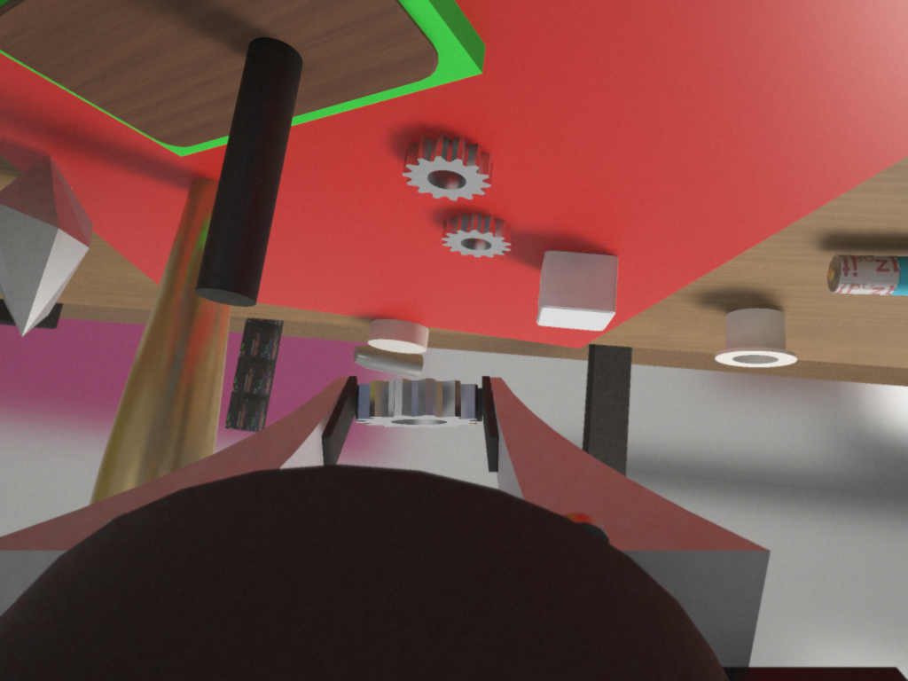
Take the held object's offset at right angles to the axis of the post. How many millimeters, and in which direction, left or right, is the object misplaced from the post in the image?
42.9 mm, right

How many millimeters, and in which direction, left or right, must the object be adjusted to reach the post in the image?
42.9 mm, left

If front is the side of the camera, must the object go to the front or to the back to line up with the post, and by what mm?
To the front, 4.3 mm.

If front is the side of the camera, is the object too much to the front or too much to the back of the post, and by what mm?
Too much to the back, 4.3 mm.

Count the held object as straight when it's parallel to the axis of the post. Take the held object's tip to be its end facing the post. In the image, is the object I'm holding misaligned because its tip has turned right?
No

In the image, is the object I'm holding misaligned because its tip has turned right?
No

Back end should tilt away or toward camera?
away

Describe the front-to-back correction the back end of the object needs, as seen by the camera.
Leaning away from the camera
